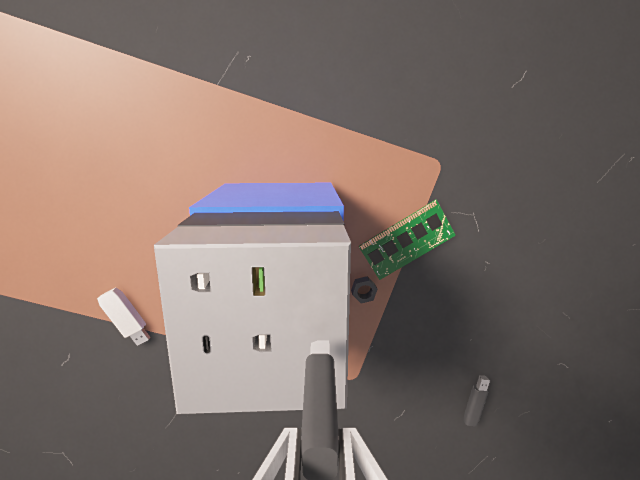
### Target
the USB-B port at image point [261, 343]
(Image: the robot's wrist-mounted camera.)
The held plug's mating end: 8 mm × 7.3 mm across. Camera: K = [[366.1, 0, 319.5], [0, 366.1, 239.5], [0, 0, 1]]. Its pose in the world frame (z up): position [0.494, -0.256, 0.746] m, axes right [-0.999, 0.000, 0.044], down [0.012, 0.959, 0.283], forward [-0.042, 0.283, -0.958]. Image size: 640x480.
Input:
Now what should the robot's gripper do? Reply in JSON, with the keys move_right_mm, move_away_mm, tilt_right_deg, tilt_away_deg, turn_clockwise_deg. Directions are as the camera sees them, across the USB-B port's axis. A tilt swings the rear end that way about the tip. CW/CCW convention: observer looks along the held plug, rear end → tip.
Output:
{"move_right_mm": -24.2, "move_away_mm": 4.4, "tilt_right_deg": 2, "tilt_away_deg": -2, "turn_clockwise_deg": 0}
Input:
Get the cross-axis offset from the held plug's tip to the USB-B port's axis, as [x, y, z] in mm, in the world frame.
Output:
[24.5, 2.6, 0.0]
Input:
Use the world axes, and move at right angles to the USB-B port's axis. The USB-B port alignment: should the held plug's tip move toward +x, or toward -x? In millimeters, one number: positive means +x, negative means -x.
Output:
24
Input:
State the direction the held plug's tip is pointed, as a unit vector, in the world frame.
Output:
[-0.04, -0.03, -1.00]
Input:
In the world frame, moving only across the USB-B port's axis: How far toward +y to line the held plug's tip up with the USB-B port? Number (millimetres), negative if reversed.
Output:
3
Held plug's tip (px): (319, 348)
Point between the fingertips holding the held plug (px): (320, 436)
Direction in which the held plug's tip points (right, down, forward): [0.00, -0.31, 0.95]
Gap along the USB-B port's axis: 9 mm
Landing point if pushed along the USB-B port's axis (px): (319, 336)
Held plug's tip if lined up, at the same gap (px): (259, 355)
